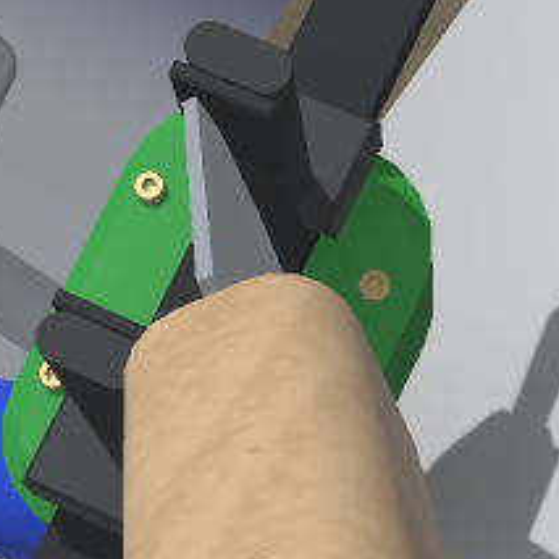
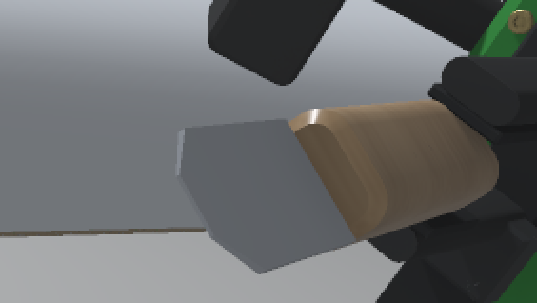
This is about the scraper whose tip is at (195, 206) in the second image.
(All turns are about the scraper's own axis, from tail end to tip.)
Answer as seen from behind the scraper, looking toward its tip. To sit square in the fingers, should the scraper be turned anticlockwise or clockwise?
clockwise
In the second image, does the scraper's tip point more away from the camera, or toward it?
toward
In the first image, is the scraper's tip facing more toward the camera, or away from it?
away
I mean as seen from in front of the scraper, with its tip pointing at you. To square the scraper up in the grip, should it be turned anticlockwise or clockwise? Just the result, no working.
anticlockwise
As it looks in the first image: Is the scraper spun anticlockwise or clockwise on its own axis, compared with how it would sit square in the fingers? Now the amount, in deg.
anticlockwise, 23°
